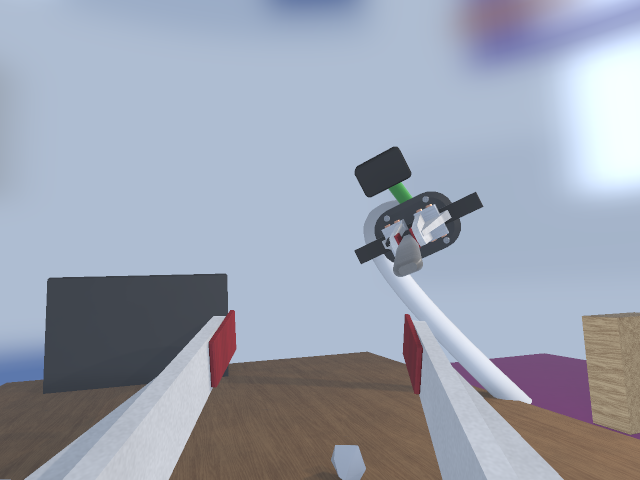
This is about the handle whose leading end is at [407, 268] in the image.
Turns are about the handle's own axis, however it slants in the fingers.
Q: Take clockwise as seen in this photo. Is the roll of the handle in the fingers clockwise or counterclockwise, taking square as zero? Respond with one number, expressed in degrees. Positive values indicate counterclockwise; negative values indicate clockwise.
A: -4
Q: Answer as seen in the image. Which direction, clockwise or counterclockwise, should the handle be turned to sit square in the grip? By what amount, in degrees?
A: counterclockwise, 4 deg
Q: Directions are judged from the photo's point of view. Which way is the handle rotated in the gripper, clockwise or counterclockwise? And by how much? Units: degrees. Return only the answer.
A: clockwise, 4 deg
